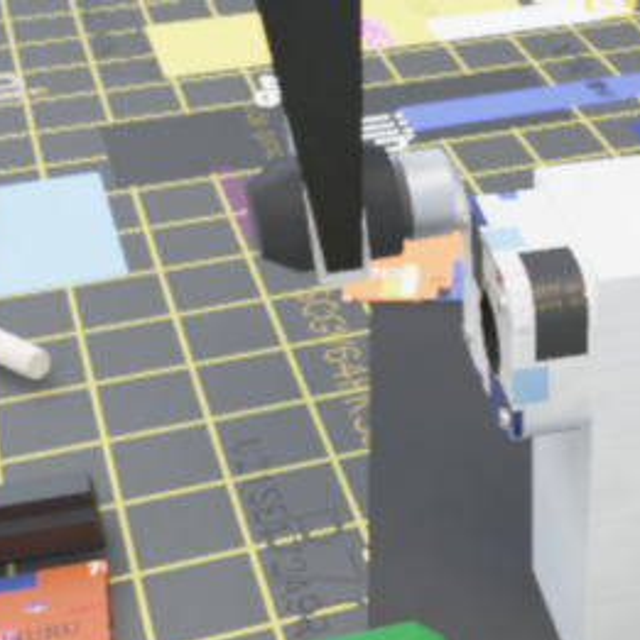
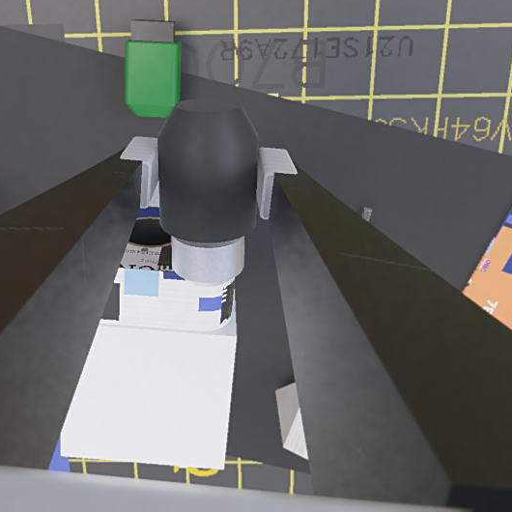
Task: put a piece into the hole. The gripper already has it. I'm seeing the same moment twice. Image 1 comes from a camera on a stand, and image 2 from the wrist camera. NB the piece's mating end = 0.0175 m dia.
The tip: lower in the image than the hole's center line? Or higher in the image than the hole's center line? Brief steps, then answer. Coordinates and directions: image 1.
Tip at (456,189), hole at (489,333)
Gap along the axis ≈ 2.3 mm
Pushed straight in, it lands at (467,188)
Its miss has a component of 146.0 px toward the top of the picture
Scale that way ≈ 4.93 px/mm
Offset = 146.0 / 4.93 = 29.6 mm
So: higher

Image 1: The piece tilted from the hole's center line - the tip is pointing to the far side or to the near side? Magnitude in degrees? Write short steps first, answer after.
If it were straight, the piece would be seen about 80° from end-on
It's seen about 76° from end-on
Its rear end leans 80 - 76 = 4° to the near side, so its tip points to the far side
So: far side, 4 degrees

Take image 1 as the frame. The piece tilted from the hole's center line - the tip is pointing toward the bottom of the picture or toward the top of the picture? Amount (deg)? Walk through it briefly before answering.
Tip at (456,189)
30 mm back along its center line: (312,212)
If it were straight, that would be at (310,207)
The difference has a component of 5.6 px toward the bottom of the picture
At about 5.18 px/mm, that's 5.6 / 5.18 = 1.1 mm
Its rear end leans asin(1.1 / 30) = 2° that way, so its tip points toward the top of the picture
So: up, 2 degrees
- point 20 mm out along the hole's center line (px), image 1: (395,346)
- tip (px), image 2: (207,272)
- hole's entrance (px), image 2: (150,231)
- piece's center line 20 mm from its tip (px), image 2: (208,196)
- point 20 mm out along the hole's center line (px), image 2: (153,167)
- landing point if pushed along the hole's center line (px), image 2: (207,281)
